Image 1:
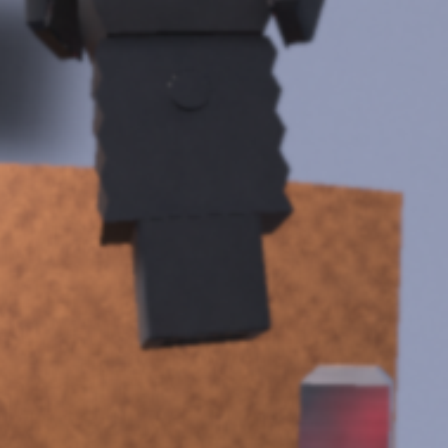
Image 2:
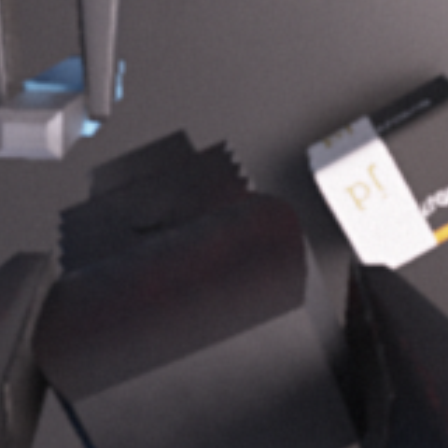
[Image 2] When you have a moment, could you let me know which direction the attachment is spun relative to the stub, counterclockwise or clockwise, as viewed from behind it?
Counterclockwise

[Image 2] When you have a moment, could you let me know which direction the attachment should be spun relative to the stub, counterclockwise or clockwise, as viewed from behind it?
Clockwise

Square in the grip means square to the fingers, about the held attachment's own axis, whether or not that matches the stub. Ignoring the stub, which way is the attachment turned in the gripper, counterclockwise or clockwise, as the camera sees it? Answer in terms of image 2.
It's turned counterclockwise in the gripper.

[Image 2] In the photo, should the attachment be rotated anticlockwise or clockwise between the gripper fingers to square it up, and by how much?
It should be rotated 24° clockwise between the fingers.

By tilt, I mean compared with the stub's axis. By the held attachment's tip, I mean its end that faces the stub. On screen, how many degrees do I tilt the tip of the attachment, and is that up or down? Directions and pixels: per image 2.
6°, down

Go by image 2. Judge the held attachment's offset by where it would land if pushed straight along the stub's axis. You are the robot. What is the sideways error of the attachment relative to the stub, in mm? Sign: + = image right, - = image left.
+20.5 mm

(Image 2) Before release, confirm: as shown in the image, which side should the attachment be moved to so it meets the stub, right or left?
Left

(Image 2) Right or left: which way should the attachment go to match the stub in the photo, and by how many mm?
Left, 20.5 mm

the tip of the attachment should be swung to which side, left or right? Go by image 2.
right

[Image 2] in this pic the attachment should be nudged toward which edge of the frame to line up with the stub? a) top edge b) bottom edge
a

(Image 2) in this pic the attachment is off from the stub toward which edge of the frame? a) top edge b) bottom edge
b
